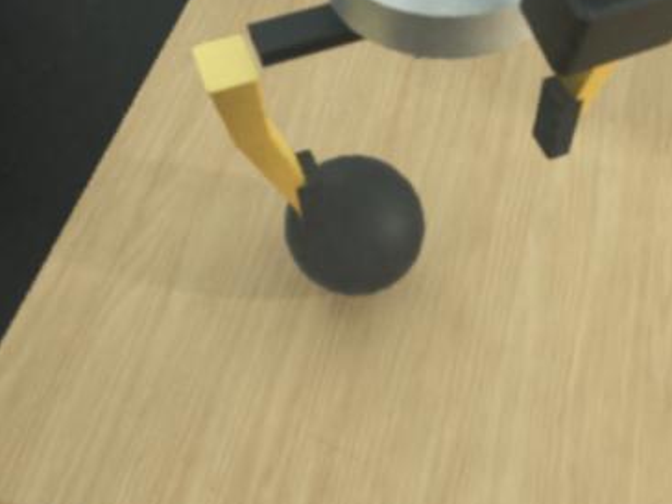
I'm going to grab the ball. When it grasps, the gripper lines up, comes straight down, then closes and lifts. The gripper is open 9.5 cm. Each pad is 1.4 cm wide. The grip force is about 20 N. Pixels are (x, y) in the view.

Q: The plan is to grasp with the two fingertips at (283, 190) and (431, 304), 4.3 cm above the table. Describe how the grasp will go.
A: It's held firmly, and lifts cleanly.
